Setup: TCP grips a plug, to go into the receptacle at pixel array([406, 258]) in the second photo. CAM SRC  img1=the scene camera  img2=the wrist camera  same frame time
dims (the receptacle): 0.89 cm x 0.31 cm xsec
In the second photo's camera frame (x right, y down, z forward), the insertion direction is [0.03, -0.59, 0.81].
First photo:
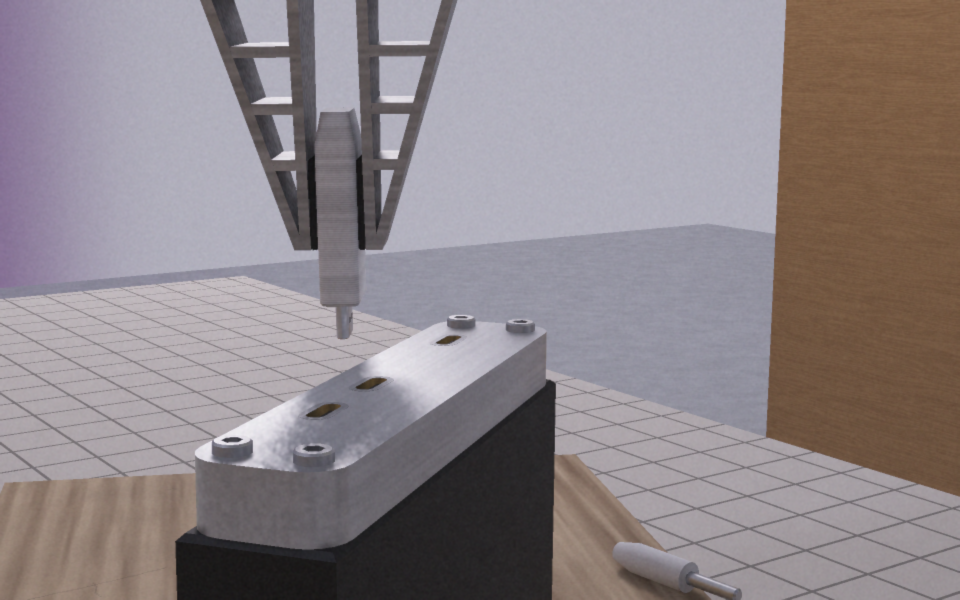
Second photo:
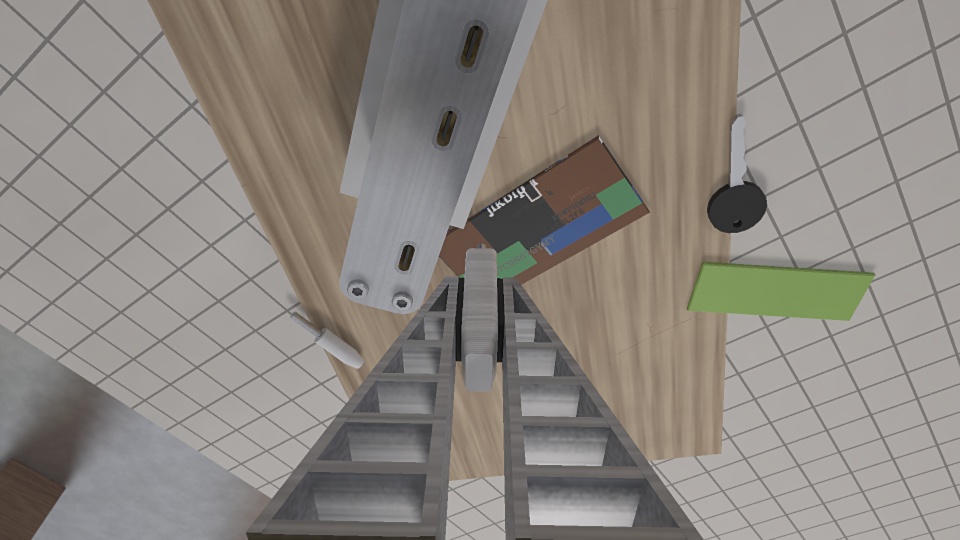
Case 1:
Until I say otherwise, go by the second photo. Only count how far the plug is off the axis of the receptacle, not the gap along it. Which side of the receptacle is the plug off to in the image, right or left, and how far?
Right, 19.4 mm
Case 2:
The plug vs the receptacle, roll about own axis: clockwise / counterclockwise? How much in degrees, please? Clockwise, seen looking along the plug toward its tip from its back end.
counterclockwise, 17.2°
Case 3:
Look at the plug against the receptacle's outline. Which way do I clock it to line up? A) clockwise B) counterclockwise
A
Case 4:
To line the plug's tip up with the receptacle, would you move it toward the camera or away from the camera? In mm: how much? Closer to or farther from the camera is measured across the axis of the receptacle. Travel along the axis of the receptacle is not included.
away, 4.8 mm
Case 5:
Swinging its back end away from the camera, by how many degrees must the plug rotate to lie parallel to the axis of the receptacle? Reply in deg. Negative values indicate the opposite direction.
2.1
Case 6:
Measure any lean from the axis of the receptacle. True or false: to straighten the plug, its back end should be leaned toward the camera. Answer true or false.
false
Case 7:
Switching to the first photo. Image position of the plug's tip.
(344, 334)
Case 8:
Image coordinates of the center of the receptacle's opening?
(448, 340)
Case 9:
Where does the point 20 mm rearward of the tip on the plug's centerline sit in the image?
(341, 232)
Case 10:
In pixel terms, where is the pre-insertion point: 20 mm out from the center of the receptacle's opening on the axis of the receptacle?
(449, 237)
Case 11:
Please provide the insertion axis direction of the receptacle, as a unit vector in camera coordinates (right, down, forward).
[-0.01, 0.98, 0.18]
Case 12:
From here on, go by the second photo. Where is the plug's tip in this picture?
(481, 256)
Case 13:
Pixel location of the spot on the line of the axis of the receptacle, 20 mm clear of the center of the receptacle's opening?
(395, 306)
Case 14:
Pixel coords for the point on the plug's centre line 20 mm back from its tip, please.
(480, 303)
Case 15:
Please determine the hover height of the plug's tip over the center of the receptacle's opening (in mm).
1.3 mm
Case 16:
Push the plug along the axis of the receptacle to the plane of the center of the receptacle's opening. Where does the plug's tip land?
(481, 253)
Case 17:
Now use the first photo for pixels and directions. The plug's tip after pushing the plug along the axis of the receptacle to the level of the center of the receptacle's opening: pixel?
(345, 340)
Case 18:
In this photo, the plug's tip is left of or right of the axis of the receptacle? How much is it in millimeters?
left, 20.0 mm
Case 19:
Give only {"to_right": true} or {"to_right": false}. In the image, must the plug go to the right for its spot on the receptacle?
{"to_right": true}
